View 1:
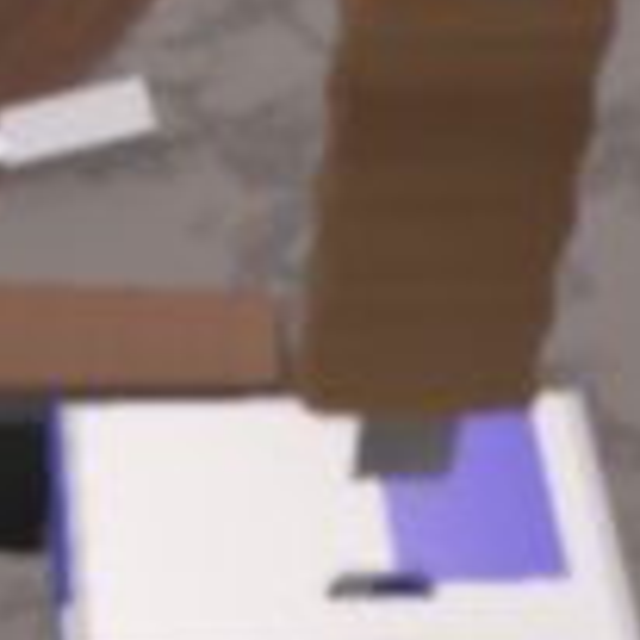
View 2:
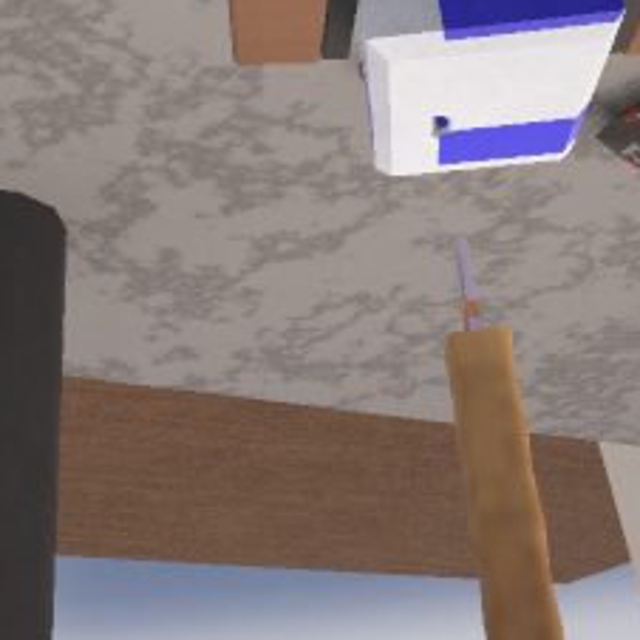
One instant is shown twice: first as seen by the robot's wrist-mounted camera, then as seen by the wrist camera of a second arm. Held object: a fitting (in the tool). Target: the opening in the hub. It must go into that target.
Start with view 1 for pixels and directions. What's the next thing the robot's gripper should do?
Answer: It's lined up and straight, so slide it straight in.
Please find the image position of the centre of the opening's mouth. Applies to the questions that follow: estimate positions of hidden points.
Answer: [380, 584]
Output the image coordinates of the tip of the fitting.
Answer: [398, 474]
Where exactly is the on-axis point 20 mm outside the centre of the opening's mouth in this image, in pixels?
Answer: [416, 363]
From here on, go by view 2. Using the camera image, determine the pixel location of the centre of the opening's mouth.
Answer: [441, 128]
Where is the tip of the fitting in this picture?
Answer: [459, 241]
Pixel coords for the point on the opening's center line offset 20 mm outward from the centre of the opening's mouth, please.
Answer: [477, 357]
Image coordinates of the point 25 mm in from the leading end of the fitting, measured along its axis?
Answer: [511, 565]
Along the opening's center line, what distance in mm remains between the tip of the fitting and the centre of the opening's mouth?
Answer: 10.4 mm
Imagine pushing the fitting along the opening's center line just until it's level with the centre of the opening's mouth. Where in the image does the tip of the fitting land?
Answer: [441, 128]
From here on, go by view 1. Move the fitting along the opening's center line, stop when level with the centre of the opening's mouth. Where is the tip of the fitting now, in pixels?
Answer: [380, 584]
